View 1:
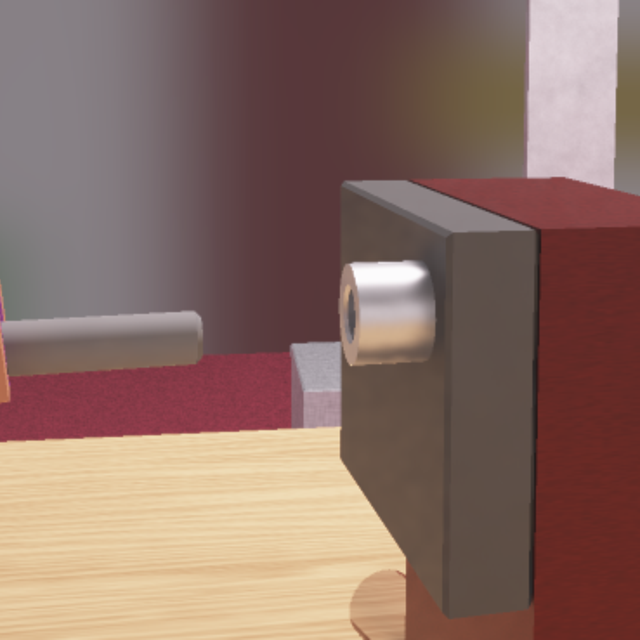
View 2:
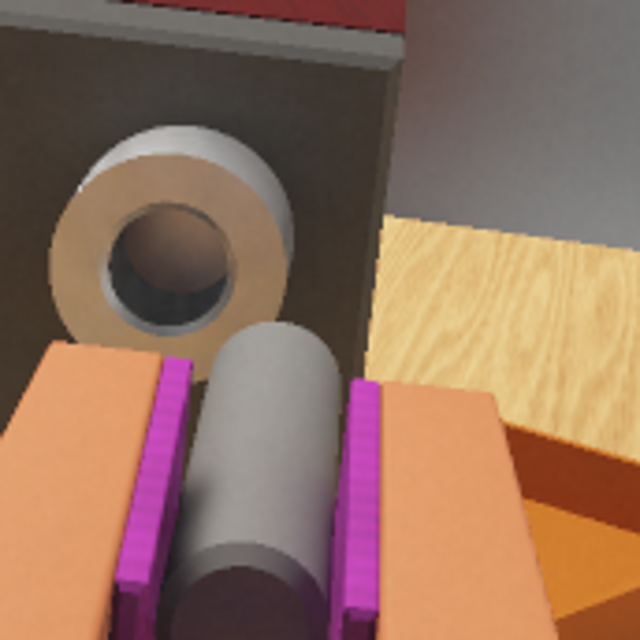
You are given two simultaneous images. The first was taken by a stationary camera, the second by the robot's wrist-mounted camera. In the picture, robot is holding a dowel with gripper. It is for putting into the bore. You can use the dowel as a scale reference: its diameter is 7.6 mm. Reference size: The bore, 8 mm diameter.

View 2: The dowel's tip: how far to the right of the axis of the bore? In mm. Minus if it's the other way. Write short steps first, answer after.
Leading end at (275, 381), bore at (167, 269)
Gap along the axis ≈ 23.4 mm
Pushed straight in, it lands at (292, 294)
Its miss has a component of 125.0 px to the right
Scale that way ≈ 15.03 px/mm
Offset = 125.0 / 15.03 = 8.3 mm
Answer: 8.3
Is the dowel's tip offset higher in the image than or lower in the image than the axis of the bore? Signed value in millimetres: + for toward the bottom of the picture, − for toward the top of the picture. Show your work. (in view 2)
Leading end at (275, 381), bore at (167, 269)
Gap along the axis ≈ 23.4 mm
Pushed straight in, it lands at (292, 294)
Its miss has a component of 22.5 px toward the bottom of the picture
Scale that way ≈ 14.66 px/mm
Offset = 22.5 / 14.66 = 1.5 mm
Answer: 1.5
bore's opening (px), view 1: (349, 314)
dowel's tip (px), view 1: (200, 337)
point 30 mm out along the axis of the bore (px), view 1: (149, 323)
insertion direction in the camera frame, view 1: [0.95, -0.02, 0.31]
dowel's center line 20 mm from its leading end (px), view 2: (261, 483)
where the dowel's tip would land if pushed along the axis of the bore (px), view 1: (360, 329)
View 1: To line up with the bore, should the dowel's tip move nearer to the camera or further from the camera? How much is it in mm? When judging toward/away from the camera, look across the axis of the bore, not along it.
8.1 mm further
